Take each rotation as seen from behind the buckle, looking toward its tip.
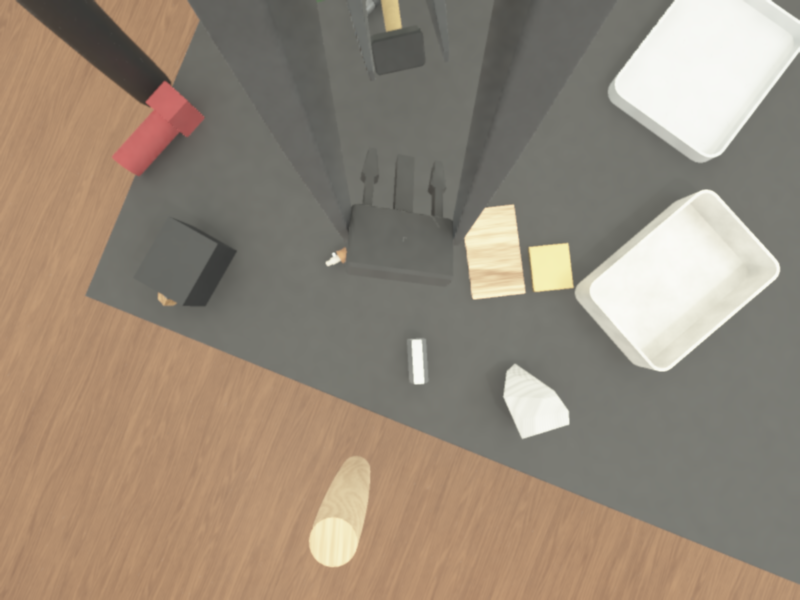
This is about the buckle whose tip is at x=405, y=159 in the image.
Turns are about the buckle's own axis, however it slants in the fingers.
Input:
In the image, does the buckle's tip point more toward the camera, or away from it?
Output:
away
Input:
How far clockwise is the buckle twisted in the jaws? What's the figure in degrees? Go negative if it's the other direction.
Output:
+12
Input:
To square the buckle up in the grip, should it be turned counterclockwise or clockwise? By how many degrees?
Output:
counterclockwise, 12 deg
